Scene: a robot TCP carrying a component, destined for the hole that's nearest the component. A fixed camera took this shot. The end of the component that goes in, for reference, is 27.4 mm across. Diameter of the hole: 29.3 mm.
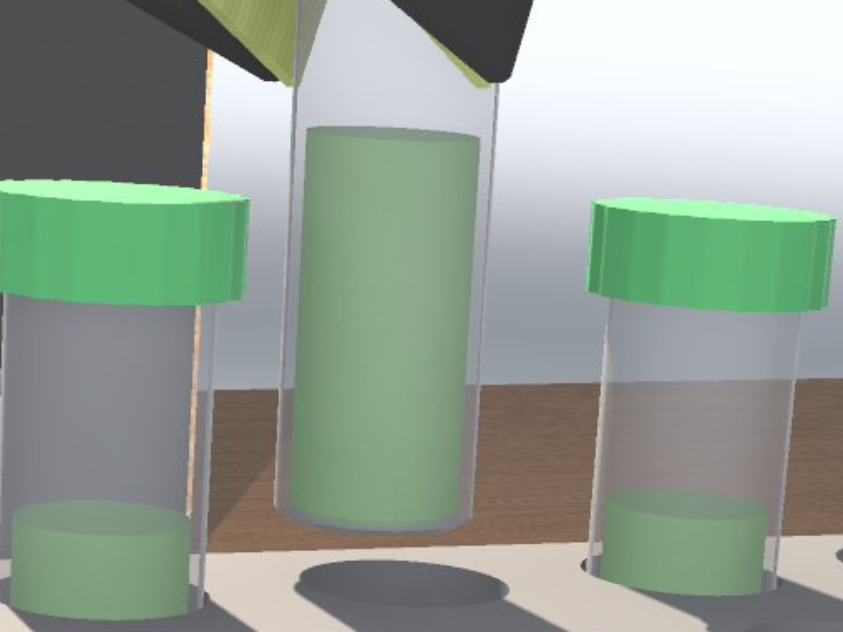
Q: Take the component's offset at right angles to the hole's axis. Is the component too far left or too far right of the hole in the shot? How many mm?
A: Left, 5.0 mm

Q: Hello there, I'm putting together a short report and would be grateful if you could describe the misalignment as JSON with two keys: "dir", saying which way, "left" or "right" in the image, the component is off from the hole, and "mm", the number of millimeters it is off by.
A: {"dir": "left", "mm": 5.0}

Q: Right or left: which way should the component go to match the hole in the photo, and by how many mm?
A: Right, 5.0 mm

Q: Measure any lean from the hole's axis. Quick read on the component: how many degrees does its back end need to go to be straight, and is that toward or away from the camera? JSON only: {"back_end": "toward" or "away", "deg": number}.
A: {"back_end": "away", "deg": 2}

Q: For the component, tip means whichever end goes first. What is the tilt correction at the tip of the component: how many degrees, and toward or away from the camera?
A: 2° toward the camera

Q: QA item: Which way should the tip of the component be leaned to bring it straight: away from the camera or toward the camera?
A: The tip should be leaned 2° toward the camera.
